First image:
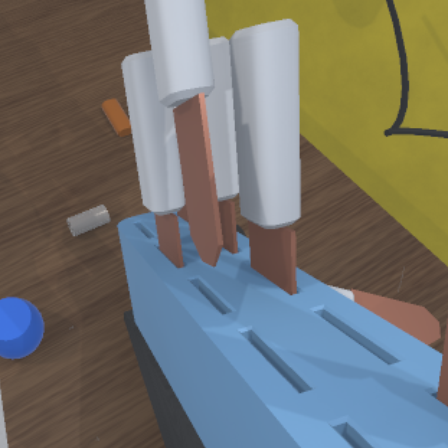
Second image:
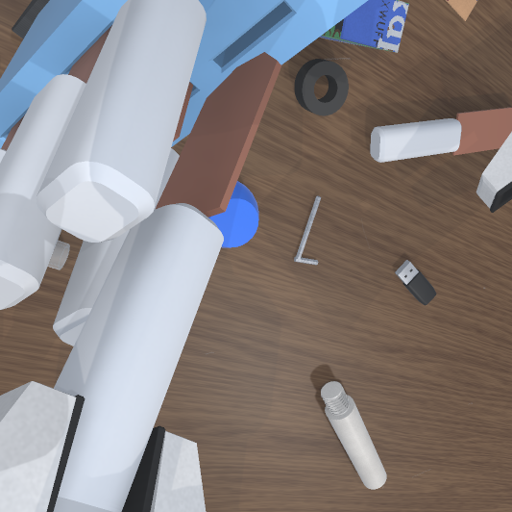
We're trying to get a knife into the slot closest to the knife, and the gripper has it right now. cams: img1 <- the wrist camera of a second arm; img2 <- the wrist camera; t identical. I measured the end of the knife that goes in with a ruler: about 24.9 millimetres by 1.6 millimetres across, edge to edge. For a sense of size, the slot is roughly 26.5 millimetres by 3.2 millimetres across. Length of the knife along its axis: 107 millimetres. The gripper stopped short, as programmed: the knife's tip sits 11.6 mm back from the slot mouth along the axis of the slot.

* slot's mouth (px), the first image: (209, 292)
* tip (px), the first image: (208, 263)
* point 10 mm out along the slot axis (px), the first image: (206, 265)
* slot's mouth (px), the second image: (250, 38)
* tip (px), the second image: (251, 60)
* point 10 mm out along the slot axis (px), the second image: (246, 61)
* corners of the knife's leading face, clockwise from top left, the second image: (236, 67), (264, 51), (266, 54), (239, 69)
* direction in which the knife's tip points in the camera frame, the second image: [0.21, -0.86, 0.47]
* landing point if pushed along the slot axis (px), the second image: (256, 33)
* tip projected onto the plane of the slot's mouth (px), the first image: (211, 295)
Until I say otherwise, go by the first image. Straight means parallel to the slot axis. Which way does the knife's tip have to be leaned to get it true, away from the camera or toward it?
Away
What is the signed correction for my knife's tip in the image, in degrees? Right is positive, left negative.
-2°
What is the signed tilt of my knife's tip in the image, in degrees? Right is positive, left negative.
2°
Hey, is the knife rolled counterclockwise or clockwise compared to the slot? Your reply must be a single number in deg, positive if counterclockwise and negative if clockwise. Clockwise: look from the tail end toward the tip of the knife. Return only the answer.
-3
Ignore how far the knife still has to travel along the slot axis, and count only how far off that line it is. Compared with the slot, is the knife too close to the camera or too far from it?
Too close
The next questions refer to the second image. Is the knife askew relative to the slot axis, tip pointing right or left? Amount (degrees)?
right, 9°
